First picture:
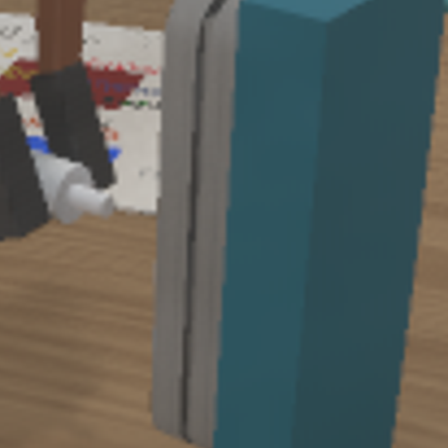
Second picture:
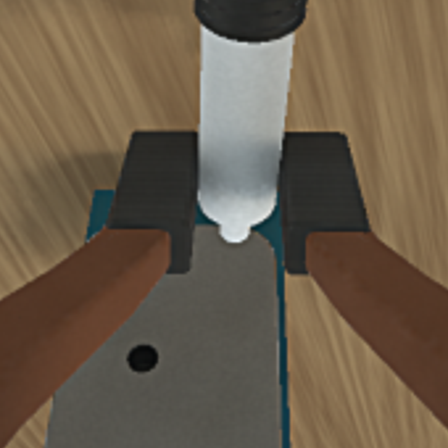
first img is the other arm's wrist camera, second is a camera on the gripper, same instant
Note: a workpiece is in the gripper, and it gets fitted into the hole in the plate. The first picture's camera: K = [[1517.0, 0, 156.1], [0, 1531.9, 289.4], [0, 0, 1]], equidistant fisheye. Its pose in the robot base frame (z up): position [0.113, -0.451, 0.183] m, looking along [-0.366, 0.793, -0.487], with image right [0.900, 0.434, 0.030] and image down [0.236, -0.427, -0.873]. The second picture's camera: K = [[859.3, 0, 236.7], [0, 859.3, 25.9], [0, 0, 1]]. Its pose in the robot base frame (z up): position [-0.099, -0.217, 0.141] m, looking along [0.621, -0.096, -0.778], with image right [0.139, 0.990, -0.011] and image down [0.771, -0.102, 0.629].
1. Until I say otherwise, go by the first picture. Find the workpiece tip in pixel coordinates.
(107, 207)
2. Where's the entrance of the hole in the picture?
(200, 268)
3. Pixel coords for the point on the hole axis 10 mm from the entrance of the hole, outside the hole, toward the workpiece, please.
(149, 251)
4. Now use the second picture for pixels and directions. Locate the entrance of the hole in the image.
(142, 358)
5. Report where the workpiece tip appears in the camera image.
(234, 230)
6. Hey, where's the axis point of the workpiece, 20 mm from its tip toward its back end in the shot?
(241, 135)
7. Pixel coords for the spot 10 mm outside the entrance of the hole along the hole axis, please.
(138, 323)
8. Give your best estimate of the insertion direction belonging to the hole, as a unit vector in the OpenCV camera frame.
[-0.01, 0.78, 0.63]
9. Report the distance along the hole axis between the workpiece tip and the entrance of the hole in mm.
29.1 mm
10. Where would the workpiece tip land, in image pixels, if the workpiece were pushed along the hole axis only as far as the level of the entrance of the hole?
(233, 340)
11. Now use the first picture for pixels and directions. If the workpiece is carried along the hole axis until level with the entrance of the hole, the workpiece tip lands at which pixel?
(246, 253)
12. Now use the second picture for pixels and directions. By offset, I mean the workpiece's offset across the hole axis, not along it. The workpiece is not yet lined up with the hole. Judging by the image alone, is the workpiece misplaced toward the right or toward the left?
Toward the right
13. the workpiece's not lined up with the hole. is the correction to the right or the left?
to the left
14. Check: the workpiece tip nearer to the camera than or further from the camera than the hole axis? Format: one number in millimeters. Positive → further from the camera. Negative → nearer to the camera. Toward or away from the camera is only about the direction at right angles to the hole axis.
1.9
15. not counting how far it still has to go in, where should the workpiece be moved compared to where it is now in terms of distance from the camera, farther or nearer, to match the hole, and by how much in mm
nearer, 1.9 mm
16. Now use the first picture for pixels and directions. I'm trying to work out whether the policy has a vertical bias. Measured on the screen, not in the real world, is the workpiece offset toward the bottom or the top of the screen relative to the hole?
Top
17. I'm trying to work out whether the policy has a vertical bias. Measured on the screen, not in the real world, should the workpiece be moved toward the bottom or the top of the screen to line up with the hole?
Bottom
